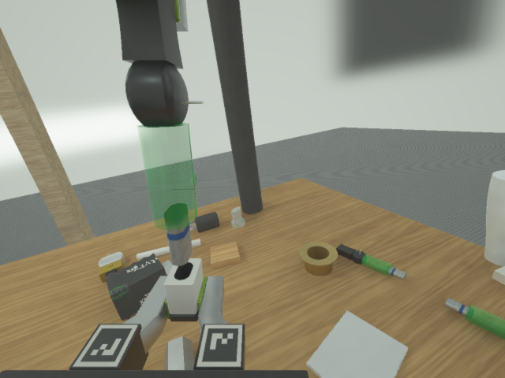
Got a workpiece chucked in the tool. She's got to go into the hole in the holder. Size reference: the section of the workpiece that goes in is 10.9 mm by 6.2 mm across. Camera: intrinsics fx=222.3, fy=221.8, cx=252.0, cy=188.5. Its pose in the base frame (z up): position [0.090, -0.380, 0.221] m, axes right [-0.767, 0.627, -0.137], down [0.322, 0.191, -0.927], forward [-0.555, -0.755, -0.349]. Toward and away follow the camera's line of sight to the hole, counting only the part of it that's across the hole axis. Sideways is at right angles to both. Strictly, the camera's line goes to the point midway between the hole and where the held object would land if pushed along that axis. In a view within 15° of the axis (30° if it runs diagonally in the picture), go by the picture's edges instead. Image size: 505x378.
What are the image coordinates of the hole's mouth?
(183, 270)
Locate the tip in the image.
(182, 256)
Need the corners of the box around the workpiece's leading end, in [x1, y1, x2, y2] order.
[172, 248, 191, 265]
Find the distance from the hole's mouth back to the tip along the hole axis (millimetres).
21 mm
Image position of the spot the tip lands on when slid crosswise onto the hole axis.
(178, 232)
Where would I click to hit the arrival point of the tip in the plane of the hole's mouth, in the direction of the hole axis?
(188, 299)
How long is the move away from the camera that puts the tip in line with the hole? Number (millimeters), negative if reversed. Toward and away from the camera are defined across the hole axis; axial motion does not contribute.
+18
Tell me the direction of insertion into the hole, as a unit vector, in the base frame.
[0.10, -0.09, -0.99]
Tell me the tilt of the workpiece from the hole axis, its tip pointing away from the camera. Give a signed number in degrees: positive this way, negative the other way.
0
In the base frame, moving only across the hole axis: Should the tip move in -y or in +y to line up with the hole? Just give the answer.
-y
